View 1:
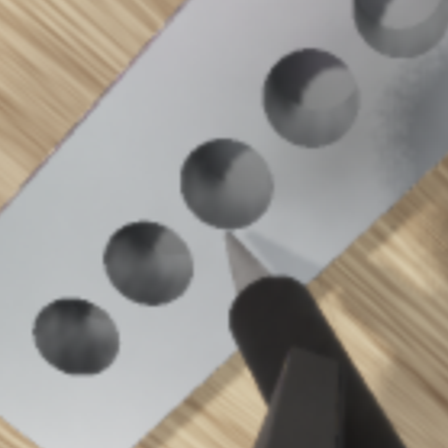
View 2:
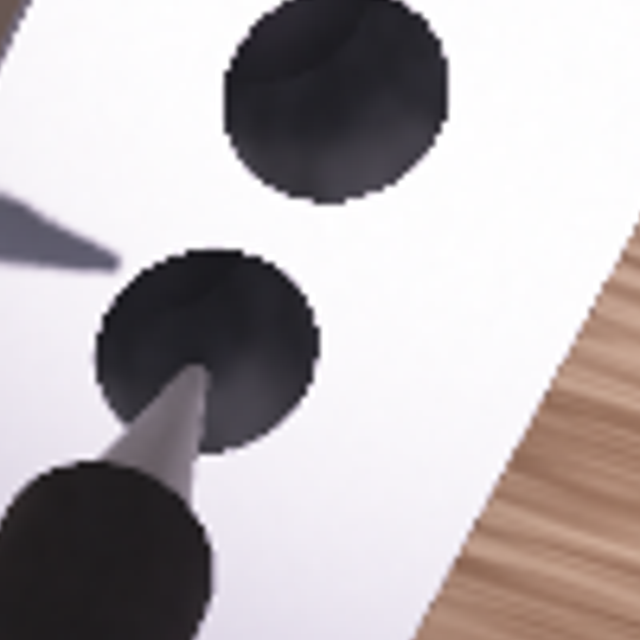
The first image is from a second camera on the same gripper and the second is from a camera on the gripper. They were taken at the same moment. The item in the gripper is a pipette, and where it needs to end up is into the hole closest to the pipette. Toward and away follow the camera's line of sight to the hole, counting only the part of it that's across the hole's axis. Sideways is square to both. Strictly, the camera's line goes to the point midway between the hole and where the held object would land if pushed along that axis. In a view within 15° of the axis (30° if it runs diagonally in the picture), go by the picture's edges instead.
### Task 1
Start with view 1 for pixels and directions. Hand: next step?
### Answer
Swing the pipette's rear end 21° to the left, pivoting on its tip. Move the pipette 3 mm to the left and 4 mm nearer to the camera. Then push it straight in.
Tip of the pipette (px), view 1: (228, 236)
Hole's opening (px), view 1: (226, 185)
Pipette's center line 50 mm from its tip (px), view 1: (333, 428)
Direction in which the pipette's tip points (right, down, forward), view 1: [-0.34, -0.59, 0.73]
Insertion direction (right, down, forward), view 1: [0.01, -0.52, 0.85]
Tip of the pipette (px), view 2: (194, 376)
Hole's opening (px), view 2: (207, 352)
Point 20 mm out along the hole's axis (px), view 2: (266, 495)
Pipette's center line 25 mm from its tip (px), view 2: (100, 572)
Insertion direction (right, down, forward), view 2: [-0.06, -0.34, 0.94]
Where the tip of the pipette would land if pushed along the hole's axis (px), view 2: (166, 303)
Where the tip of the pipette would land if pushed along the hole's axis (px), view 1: (236, 211)
